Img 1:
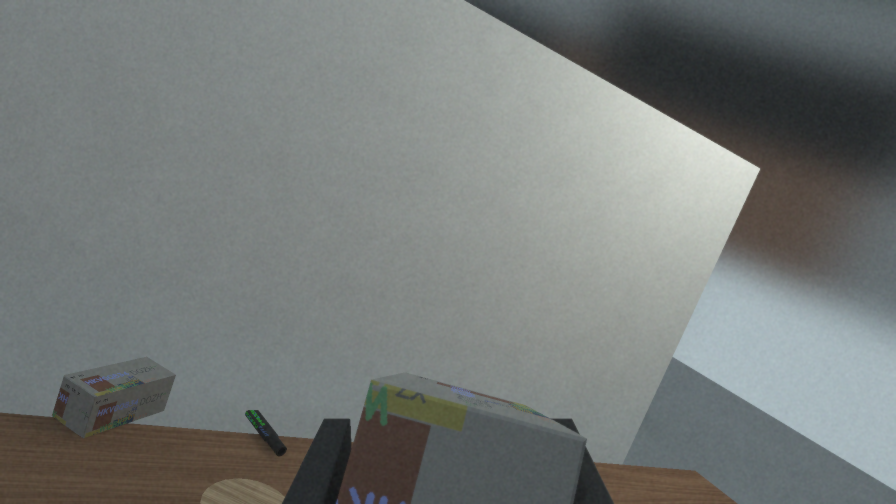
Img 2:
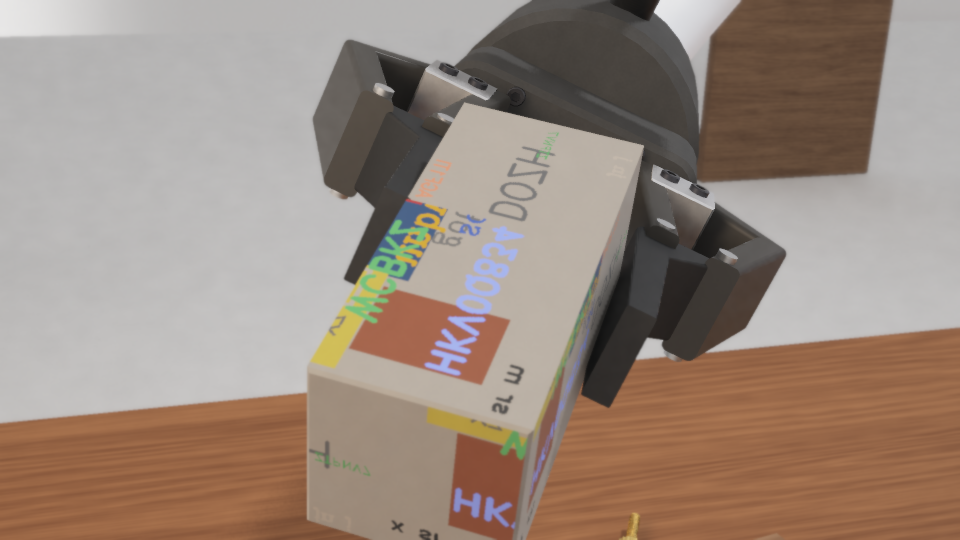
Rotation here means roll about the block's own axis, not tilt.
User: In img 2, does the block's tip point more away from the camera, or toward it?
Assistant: Toward
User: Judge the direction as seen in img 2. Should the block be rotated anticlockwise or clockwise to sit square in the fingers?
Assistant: Clockwise
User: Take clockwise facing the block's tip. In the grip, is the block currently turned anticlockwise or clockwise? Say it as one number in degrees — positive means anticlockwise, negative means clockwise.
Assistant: 15
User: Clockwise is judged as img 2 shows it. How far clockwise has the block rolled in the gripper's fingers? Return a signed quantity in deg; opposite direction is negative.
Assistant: -15
